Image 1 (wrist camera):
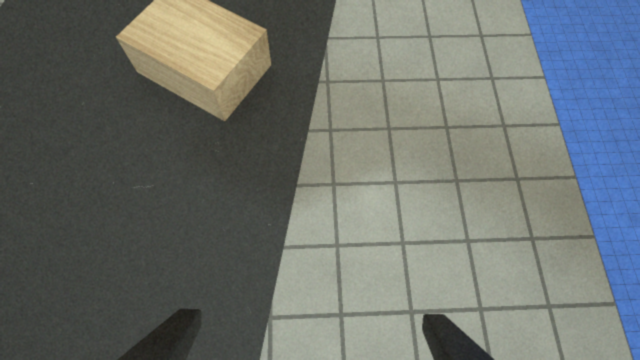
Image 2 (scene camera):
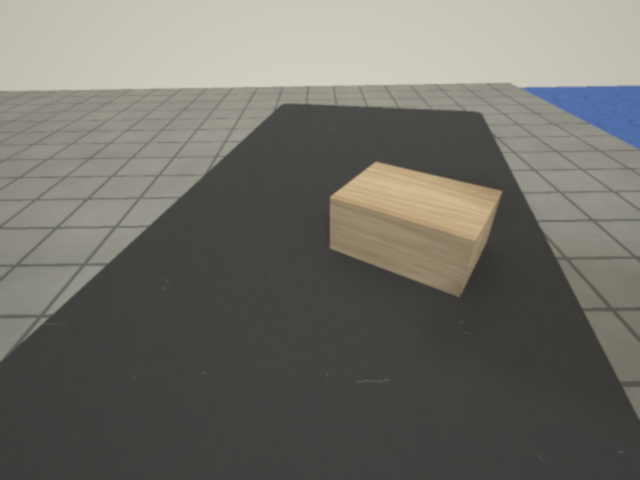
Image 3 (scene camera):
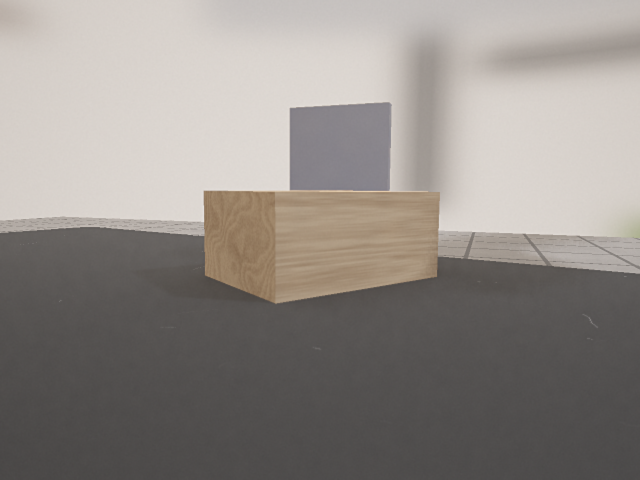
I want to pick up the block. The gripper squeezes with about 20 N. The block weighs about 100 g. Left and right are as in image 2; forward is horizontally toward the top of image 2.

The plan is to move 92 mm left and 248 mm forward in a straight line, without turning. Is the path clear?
Yes
